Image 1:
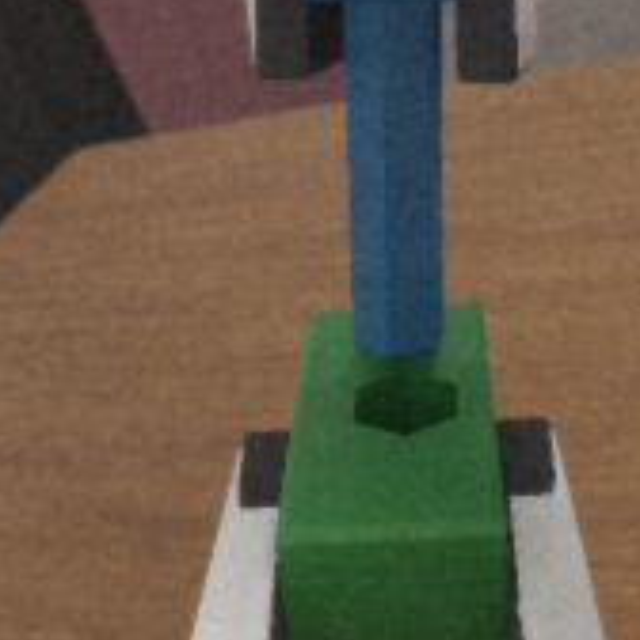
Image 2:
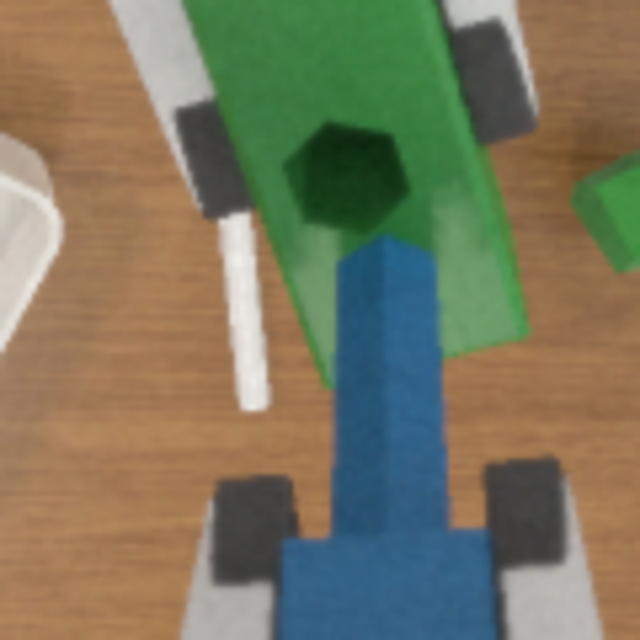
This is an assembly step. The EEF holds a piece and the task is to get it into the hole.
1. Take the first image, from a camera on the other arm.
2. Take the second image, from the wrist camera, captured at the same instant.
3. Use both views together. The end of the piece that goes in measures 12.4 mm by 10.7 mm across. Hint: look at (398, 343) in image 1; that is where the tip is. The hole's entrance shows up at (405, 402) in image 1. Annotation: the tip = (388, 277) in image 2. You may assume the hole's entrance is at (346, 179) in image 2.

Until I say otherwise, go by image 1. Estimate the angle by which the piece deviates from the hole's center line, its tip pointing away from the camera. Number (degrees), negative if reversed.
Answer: -8.7
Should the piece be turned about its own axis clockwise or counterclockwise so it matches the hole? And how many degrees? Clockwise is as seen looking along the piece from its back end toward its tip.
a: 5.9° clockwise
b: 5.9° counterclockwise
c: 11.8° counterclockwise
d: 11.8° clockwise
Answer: c
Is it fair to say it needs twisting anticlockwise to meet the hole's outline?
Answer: Yes
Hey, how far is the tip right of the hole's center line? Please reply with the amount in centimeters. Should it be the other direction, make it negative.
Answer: -0.03
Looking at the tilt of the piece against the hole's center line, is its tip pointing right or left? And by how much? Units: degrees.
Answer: 3.4° left
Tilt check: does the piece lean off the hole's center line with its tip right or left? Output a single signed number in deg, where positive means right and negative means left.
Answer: -3.4
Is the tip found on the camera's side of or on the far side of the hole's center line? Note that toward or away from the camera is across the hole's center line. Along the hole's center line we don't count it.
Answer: Far side
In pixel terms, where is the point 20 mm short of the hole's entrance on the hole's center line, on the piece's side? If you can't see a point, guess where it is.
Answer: (394, 257)
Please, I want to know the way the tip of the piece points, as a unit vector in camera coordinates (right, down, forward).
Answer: [0.01, 0.96, 0.28]
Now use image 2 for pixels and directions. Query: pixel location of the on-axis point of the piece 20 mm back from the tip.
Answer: (390, 400)
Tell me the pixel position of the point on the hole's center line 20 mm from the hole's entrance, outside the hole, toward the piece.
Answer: (345, 267)
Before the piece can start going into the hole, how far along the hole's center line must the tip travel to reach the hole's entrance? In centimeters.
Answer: 0.11 cm
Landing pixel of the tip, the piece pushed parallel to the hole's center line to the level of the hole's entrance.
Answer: (388, 273)
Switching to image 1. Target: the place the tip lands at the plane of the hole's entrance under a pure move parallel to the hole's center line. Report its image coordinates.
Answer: (399, 350)
